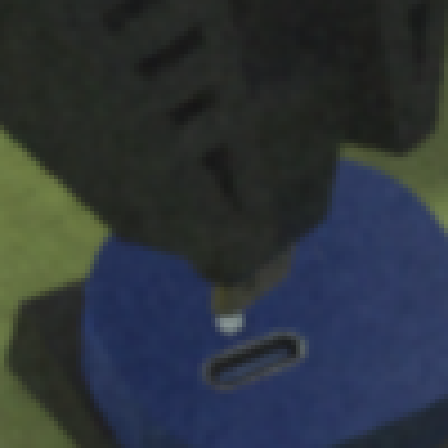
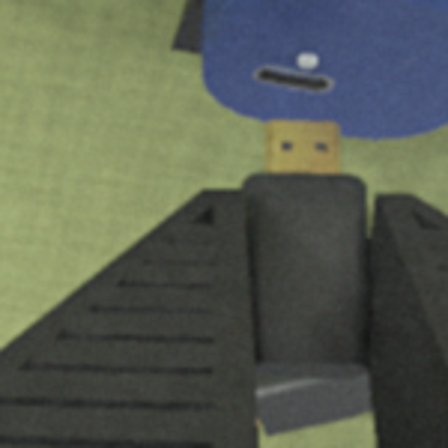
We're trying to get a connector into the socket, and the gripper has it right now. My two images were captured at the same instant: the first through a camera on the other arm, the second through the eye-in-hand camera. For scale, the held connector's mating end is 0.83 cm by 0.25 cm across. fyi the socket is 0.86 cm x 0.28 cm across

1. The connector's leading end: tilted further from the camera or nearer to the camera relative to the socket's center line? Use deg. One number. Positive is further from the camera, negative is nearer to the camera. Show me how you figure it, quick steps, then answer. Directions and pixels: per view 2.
If it were straight, the connector would be seen about 60° from end-on
It's seen about 60° from end-on
Its tail end leans 60 - 60 = 0°
So: 0
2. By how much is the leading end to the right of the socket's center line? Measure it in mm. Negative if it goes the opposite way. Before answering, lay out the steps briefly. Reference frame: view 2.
Leading end at (302, 125), socket at (293, 79)
Gap along the axis ≈ 7.3 mm
Pushed straight in, it lands at (301, 69)
Its miss has a component of 7.3 px to the right
Scale that way ≈ 8.96 px/mm
Offset = 7.3 / 8.96 = 0.8 mm
So: 0.8
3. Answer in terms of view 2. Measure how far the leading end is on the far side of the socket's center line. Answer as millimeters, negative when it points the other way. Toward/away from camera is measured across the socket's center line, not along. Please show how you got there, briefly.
View 2: leading end at (302, 125), socket at (293, 79)
View 1: leading end at (250, 289), socket at (254, 360)
Let g be the gap along the axis, d the offset away from view 2's camera, and s the offset to the right in view 2
s ≈ 0.8 mm
In view 2 it looks 5.0 mm out along the axis: 0.84 g + 0.54 d = 5.0
In view 1 it looks -1.3 mm across the axis (right is positive): 0.86 d + 0.52 s = -1.3
Solving: g = 7.2 mm, d = -2.0 mm
So: -2.0
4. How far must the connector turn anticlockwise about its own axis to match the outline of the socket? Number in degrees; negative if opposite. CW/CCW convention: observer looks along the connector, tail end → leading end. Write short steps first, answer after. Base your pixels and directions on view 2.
Across its leading end, its midline runs from (264, 124) to (340, 126)
Matched to the socket, that would run from (266, 119) to (337, 131)
So it's rolled about 16° anticlockwise
So: -16
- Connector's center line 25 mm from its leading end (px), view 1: (283, 87)
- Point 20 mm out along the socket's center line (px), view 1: (280, 212)
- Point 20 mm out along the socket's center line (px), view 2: (297, 241)
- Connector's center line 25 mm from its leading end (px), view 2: (306, 345)
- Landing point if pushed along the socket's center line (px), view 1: (241, 340)
